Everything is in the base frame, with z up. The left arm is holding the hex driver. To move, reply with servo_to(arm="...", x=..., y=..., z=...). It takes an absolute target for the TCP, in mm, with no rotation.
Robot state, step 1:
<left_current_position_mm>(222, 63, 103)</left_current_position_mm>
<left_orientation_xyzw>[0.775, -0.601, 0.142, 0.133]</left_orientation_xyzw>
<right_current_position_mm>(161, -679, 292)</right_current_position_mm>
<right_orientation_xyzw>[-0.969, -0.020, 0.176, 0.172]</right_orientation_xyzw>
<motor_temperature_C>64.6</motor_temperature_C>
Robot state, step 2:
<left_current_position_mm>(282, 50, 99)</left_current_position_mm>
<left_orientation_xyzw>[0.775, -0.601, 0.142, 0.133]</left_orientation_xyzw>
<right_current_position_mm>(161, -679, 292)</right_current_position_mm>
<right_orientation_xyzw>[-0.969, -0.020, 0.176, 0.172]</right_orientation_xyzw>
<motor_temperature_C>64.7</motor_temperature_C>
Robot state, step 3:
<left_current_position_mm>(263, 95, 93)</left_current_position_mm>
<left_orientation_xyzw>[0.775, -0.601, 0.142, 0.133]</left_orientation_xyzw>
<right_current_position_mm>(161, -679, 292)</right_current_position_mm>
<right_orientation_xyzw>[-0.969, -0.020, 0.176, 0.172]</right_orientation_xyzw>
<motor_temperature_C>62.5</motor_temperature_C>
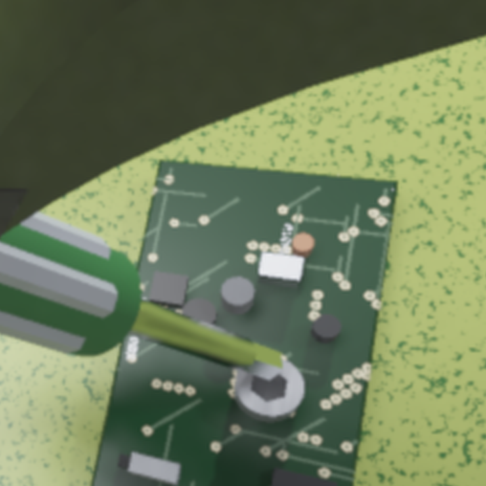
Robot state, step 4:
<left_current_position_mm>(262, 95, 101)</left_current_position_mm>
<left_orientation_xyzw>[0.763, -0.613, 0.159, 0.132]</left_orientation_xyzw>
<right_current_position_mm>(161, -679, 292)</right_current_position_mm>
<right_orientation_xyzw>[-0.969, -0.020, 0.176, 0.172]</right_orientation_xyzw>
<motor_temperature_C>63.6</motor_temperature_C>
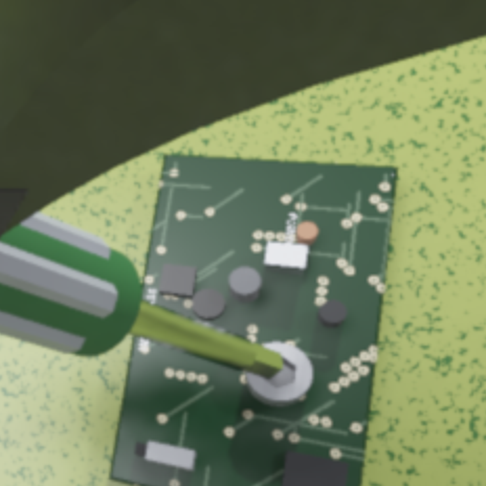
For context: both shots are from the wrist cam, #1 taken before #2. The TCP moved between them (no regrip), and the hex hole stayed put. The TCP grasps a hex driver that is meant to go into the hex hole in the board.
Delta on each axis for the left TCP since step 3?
(-1, 0, 8)
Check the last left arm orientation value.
[0.763, -0.613, 0.159, 0.132]
